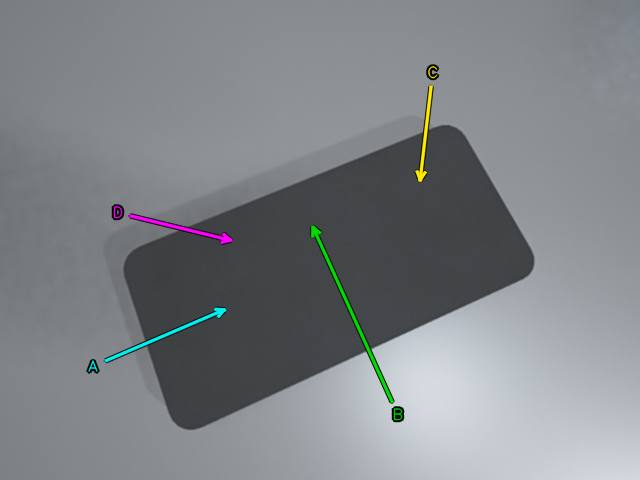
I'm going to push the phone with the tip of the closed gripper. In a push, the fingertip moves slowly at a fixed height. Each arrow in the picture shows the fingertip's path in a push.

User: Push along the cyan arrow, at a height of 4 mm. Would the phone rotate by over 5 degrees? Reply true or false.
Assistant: false
